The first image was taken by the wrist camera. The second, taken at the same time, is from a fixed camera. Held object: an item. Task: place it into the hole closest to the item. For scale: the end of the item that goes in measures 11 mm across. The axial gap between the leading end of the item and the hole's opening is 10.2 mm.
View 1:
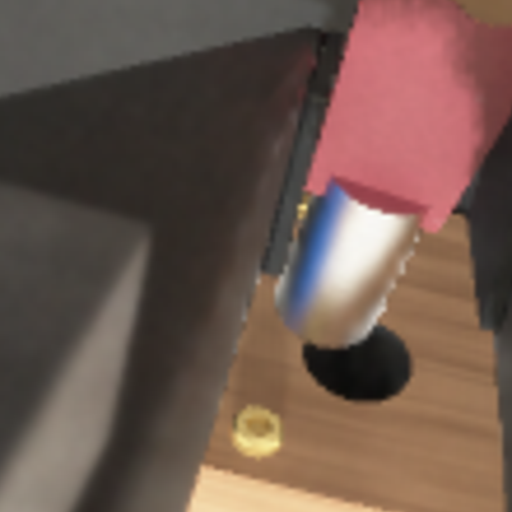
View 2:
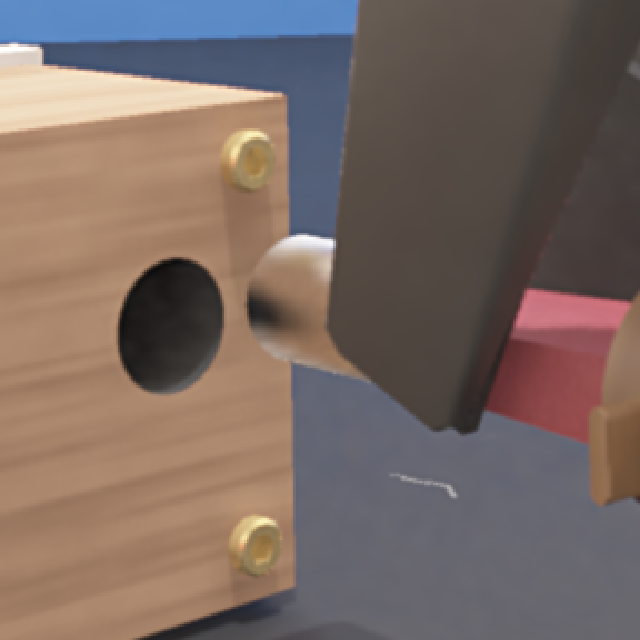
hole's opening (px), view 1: x=357, y=358
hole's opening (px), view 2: x=171, y=326
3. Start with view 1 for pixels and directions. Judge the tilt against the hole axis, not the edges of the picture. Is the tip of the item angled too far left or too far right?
Too far left
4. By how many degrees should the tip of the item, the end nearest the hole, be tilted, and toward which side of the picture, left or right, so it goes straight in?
5° to the right
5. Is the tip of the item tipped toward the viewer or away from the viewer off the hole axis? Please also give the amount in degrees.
away, 1 deg
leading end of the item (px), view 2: x=294, y=297
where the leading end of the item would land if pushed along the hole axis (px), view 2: x=217, y=281
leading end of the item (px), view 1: x=324, y=307
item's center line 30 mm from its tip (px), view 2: x=533, y=350
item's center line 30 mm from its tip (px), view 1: x=417, y=96
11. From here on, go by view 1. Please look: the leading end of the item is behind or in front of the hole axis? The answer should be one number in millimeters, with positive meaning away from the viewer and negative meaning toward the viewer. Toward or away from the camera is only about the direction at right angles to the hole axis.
-3.7
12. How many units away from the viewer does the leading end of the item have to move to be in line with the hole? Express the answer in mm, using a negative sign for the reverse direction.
3.7
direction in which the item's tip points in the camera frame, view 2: [-0.61, -0.10, 0.79]
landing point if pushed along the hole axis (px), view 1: x=305, y=368
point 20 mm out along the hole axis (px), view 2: x=326, y=363
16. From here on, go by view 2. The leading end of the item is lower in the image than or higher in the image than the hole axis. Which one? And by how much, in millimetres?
higher, 4.9 mm
